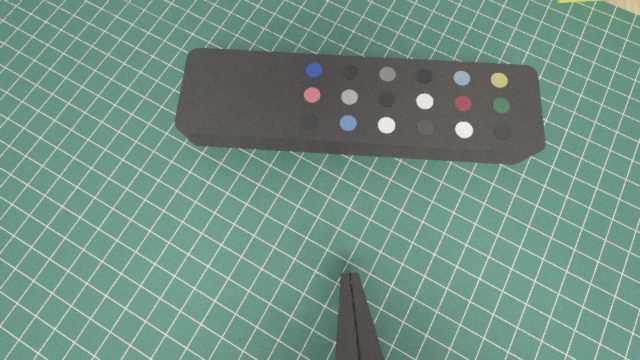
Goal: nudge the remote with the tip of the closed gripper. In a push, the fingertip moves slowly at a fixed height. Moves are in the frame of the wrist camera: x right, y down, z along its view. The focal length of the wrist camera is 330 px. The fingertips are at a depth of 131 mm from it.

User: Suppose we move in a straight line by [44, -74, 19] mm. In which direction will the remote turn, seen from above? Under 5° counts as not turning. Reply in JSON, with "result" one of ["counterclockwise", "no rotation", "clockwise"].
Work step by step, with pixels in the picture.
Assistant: The push goes from [348, 283] to [443, 107].
In the picture, it goes mostly up.
The center of mass is at [356, 106].
The push's line passes right of the center of mass.
Pushing up, right of the center of mass, turns it counterclockwise.
Answer: {"result": "counterclockwise"}

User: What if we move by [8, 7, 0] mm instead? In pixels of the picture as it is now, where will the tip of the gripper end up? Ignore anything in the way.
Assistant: [369, 301]

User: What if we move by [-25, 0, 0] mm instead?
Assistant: [286, 283]
